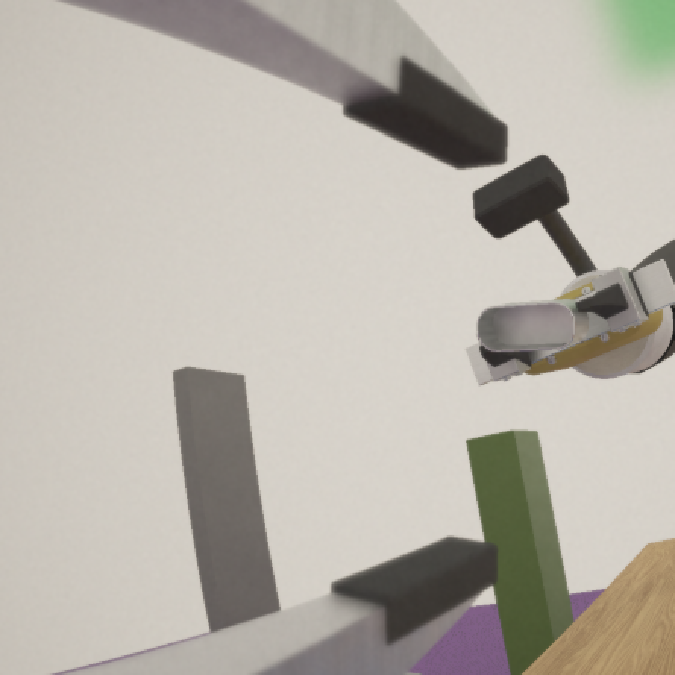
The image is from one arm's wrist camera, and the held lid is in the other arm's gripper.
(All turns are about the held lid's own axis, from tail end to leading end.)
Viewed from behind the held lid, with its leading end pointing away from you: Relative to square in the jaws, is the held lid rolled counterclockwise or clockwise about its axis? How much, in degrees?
19° counterclockwise
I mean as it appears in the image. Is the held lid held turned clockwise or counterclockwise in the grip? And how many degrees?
19° clockwise
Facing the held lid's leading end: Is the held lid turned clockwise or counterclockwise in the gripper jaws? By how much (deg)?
19° clockwise
